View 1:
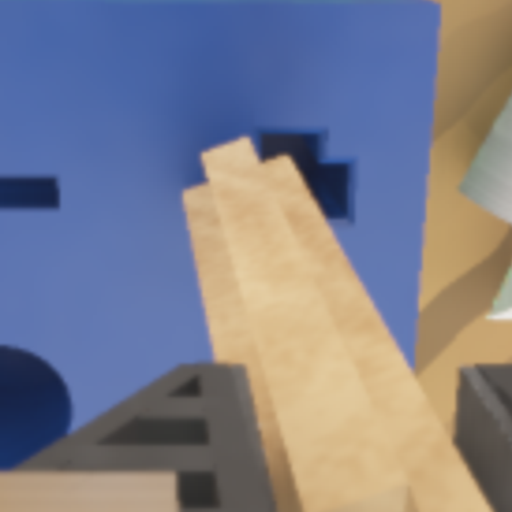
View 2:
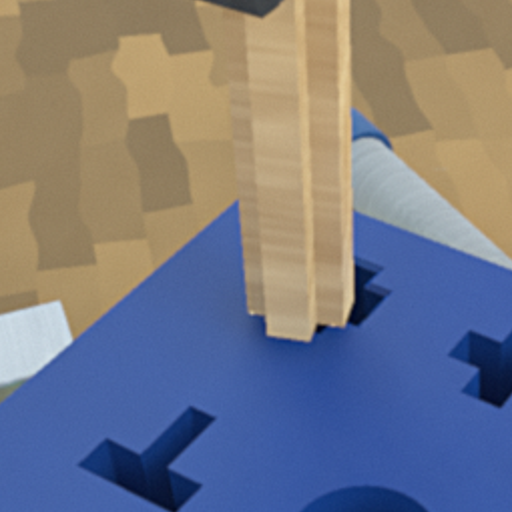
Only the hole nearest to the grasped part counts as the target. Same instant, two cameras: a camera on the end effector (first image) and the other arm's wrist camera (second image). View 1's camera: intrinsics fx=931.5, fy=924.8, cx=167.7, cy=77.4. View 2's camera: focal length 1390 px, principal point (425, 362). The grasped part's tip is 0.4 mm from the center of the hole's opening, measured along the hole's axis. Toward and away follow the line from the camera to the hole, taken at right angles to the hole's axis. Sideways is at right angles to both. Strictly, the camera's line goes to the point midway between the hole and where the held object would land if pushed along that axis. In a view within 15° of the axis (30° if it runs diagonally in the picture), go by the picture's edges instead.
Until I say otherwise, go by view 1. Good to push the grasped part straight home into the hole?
Not yet. Twist the grasped part 21° clockwise, as seen from its rear end. Move the grasped part 6.4 mm right and 3.1 mm farther from the camera. Then push it straight in.
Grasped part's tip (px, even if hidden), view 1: (241, 192)
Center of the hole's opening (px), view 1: (288, 193)
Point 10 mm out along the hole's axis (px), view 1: (300, 217)
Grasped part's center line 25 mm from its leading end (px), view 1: (268, 265)
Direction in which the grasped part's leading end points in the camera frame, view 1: [-0.06, -0.24, 0.97]
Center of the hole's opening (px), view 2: (327, 289)
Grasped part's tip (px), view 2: (301, 310)
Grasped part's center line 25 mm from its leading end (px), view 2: (295, 189)
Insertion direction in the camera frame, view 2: [0.01, 0.72, 0.69]
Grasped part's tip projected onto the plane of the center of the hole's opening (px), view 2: (301, 312)
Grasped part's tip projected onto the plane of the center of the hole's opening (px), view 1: (241, 191)
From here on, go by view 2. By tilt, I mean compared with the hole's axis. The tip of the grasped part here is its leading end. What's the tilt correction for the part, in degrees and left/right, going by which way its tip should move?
2° right
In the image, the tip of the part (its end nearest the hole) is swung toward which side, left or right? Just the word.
left
